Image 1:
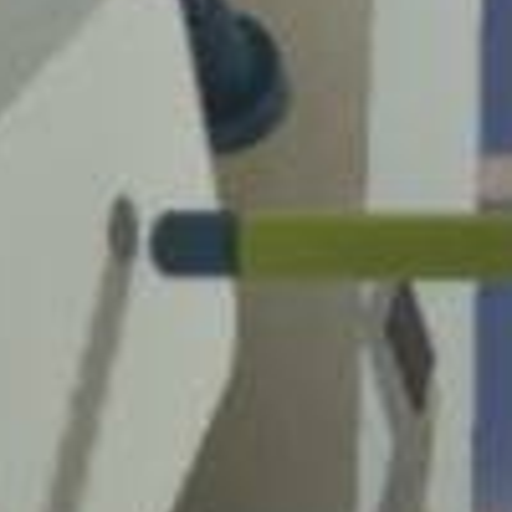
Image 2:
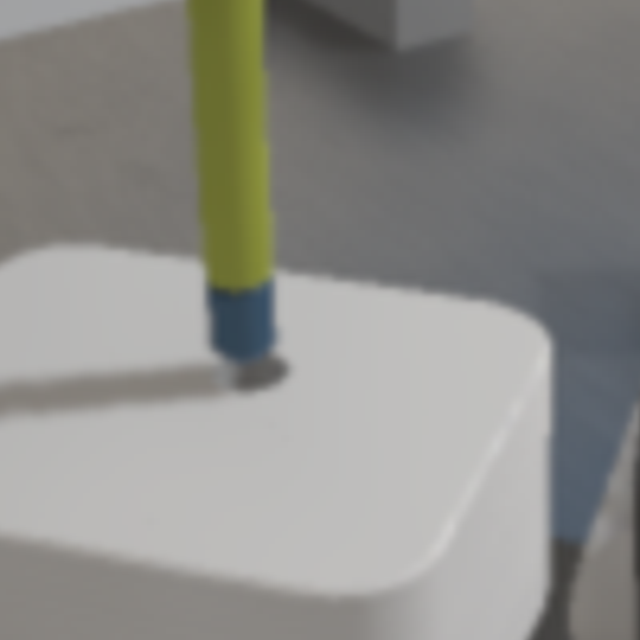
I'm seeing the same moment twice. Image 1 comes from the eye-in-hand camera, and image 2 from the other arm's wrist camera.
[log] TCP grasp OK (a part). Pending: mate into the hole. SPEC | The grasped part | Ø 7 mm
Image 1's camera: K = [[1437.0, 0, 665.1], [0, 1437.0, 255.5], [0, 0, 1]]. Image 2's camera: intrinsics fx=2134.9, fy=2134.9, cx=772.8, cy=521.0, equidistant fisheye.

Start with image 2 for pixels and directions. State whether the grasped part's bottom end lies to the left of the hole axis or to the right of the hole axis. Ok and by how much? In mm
left, 0.5 mm
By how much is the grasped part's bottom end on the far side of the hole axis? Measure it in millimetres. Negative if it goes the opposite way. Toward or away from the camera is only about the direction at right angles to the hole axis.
-1.1
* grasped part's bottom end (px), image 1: (157, 244)
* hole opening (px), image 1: (124, 234)
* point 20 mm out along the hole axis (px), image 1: (321, 234)
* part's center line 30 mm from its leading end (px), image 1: (453, 246)
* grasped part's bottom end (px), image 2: (243, 350)
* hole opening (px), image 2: (250, 371)
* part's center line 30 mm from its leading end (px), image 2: (227, 79)
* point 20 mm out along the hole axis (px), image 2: (239, 196)
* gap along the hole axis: 3.2 mm
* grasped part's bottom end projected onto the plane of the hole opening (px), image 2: (245, 377)
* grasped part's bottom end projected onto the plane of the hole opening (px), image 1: (126, 244)
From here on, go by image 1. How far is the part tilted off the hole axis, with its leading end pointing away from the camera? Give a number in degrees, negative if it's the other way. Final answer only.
0
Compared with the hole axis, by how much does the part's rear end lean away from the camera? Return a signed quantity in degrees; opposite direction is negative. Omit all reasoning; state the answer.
0
